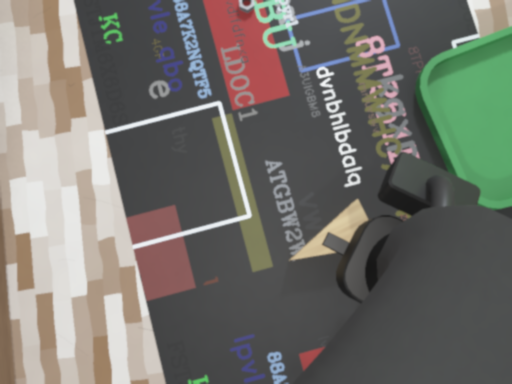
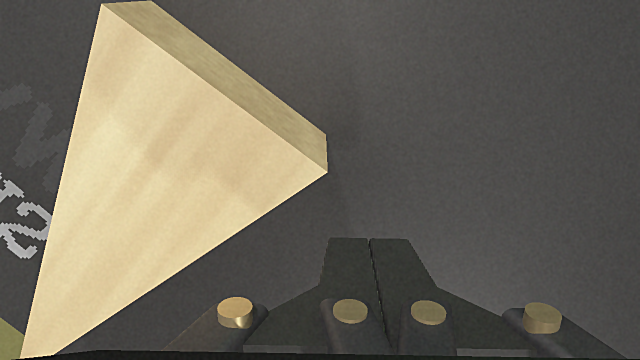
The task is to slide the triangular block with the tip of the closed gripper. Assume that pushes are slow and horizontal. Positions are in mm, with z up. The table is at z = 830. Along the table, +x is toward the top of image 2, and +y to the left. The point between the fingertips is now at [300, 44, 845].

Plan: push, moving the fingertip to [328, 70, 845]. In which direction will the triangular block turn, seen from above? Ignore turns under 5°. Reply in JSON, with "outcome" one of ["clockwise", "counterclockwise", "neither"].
{"outcome": "counterclockwise"}
